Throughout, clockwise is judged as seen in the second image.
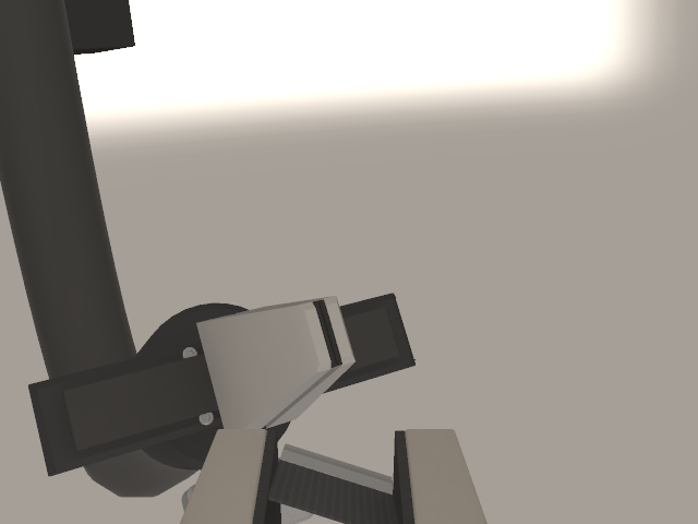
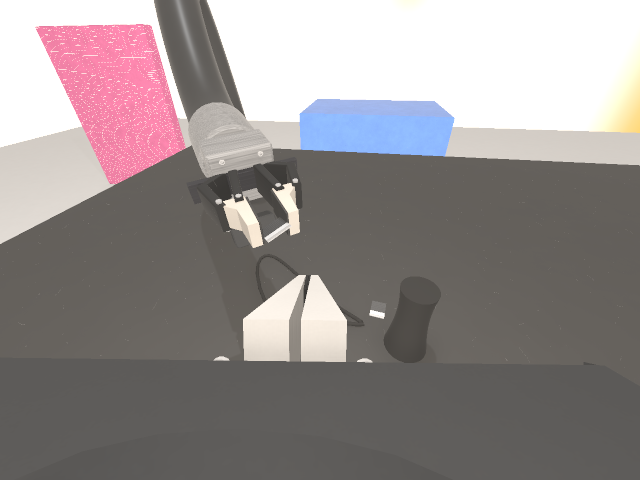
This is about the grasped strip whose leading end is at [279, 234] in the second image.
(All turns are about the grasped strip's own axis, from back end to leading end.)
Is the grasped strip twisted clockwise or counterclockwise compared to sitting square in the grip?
Counterclockwise

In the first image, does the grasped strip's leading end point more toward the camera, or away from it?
Away
